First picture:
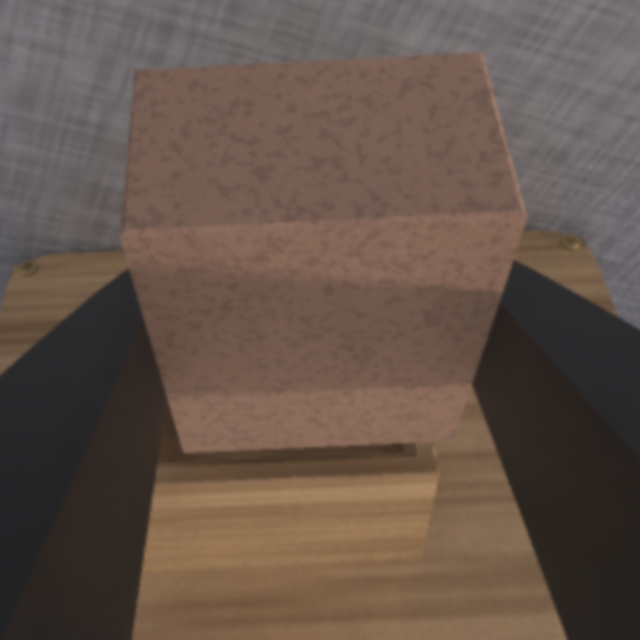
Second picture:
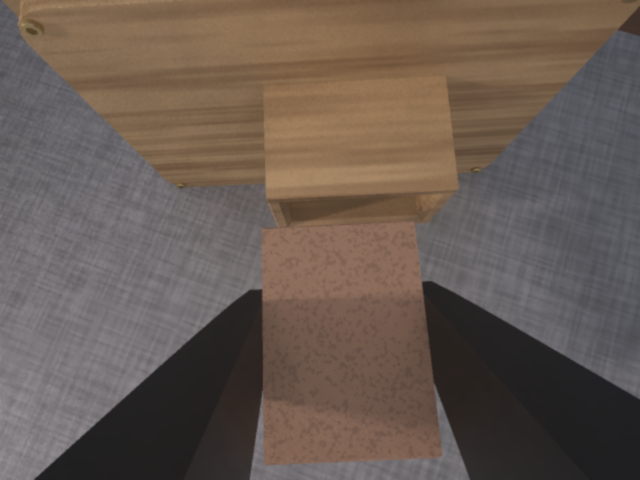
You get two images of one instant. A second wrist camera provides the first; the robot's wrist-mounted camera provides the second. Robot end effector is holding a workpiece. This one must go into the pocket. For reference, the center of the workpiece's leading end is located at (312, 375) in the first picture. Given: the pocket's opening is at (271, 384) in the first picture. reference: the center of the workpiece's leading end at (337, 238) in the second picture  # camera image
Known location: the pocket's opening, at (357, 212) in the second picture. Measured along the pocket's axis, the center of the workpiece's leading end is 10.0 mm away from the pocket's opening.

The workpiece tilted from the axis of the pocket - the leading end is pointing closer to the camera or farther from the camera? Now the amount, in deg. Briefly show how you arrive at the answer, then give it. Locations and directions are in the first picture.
If it were straight, the workpiece would be seen about 33° from end-on
It's seen about 26° from end-on
Its back end leans 33 - 26 = 7° closer to the camera, so its leading end points farther from the camera
=> Farther, 7 deg

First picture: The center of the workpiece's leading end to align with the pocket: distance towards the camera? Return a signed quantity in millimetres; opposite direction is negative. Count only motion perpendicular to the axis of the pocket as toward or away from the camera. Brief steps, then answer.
The first picture: leading end at (312, 375), pocket at (271, 384)
The second picture: leading end at (337, 238), pocket at (357, 212)
Let g be the gap along the axis, d the offset away from the first picture's camera, and s the offset to the right in the first picture
s ≈ 7.9 mm
In the first picture it looks 1.1 mm out along the axis: 0.53 g + 0.85 d - 0.04 s = 1.1
In the second picture it looks 8.1 mm out along the axis: 0.96 g + 0.27 d - 0.03 s = 8.1
Solving: g = 10.0 mm, d = -4.5 mm
=> -4.5
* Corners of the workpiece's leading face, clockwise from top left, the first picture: (190, 318), (426, 307), (448, 439), (187, 450)
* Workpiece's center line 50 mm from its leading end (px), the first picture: (314, 213)
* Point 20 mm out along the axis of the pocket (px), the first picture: (267, 324)
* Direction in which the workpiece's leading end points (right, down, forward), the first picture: [0.04, 0.62, 0.78]
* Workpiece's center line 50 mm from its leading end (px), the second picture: (346, 395)
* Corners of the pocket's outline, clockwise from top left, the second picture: (285, 203), (436, 196), (417, 220), (292, 226)
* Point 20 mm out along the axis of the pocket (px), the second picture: (361, 269)
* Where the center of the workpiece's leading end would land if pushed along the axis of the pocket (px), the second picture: (335, 210)
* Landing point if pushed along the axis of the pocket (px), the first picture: (312, 404)

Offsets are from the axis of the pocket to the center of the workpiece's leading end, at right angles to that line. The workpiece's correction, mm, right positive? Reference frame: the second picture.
7.5 mm
